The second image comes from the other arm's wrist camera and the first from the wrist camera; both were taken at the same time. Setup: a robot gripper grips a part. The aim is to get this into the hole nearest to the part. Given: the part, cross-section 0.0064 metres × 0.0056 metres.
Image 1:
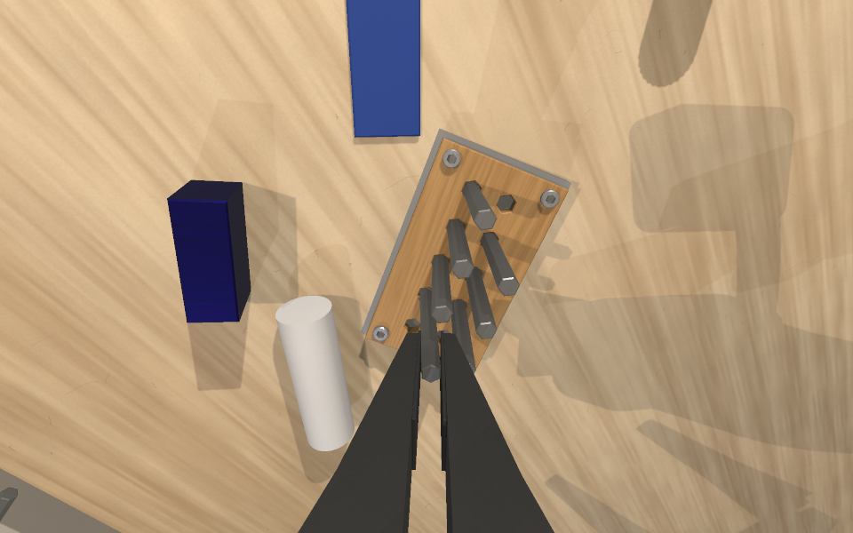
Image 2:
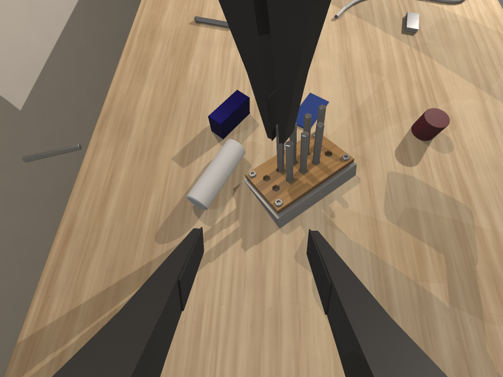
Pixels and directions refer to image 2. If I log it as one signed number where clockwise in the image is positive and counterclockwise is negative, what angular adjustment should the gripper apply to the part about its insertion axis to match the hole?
21°
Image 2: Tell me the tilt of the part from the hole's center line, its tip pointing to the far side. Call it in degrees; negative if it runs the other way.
+2
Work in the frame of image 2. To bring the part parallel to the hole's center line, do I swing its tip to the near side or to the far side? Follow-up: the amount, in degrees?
2 deg to the near side
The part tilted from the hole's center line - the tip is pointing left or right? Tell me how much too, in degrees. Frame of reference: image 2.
1 deg left
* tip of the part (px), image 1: [426, 294]
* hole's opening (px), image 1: [425, 295]
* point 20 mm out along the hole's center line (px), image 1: [424, 317]
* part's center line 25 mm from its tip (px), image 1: [428, 325]
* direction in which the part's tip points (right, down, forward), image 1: [-0.02, -0.36, 0.93]
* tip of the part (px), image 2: [280, 168]
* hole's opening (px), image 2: [280, 169]
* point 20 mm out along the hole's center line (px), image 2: [279, 155]
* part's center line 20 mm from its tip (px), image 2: [280, 154]
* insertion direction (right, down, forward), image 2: [0.13, 0.56, 0.82]
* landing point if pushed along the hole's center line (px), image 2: [280, 169]
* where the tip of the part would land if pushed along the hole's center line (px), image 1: [426, 293]
